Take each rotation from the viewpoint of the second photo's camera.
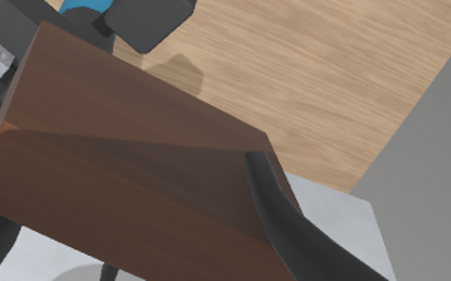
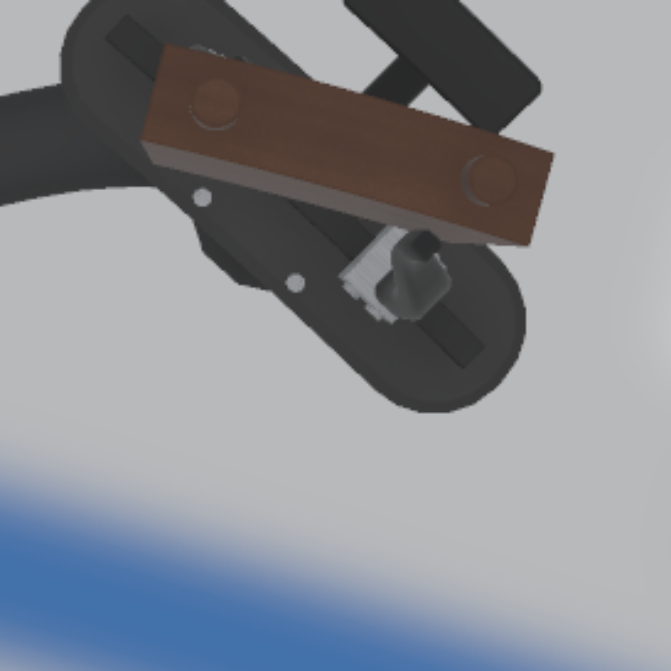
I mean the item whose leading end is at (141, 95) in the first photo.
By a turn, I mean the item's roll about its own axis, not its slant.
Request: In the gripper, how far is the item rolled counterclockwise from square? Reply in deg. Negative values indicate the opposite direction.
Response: +29
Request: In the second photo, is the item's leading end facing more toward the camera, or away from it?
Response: toward
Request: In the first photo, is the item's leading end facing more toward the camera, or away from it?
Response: away
